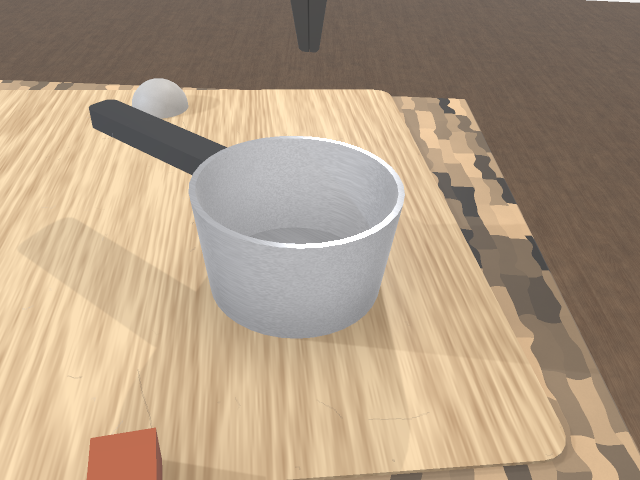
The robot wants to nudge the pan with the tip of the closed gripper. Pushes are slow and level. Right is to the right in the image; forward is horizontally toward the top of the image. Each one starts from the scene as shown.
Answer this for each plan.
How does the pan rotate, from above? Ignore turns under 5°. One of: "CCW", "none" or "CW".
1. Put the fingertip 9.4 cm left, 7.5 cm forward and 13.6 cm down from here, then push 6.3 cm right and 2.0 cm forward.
CW
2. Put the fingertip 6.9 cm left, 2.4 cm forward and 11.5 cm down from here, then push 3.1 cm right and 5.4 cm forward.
CW
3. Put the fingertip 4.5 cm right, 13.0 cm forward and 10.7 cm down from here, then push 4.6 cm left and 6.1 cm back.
none
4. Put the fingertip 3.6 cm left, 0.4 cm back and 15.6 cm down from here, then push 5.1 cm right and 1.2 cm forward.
CCW
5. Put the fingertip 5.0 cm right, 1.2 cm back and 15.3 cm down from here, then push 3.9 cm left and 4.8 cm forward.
none
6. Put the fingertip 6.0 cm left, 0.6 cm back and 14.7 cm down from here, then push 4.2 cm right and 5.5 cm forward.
none
